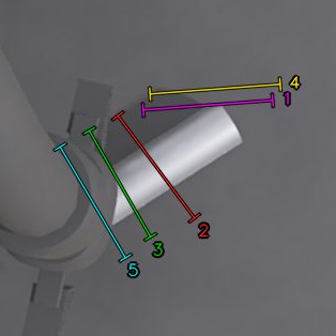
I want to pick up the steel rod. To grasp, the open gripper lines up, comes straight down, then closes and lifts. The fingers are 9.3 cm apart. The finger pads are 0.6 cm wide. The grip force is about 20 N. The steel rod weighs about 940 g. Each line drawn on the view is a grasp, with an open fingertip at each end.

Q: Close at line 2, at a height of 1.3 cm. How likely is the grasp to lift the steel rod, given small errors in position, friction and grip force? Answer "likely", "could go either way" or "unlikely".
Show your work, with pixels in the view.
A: Open fingertips: (117, 115) and (194, 218)
Way in: clear.
The fingers overlap it by 2.3 cm from their tips.
Width at the pads: 3.5 cm
Once gripped, the pads press on it head-on.
Weight: about 940 g
Center of mass: (156, 167), 0.1 cm horizontally from the middle of where it's gripped
The pads can hold that.
Answer: likely
